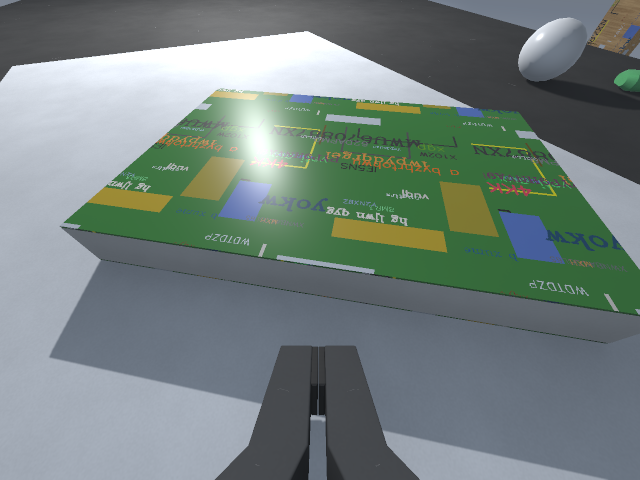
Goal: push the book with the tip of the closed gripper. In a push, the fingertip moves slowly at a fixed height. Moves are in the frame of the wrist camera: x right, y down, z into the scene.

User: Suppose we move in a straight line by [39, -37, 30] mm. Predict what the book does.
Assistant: It slides, and turns counterclockwise by about 15° (seen from above).

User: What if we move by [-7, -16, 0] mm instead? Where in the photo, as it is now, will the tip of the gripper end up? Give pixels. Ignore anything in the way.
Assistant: [297, 307]

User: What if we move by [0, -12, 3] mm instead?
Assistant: [318, 319]
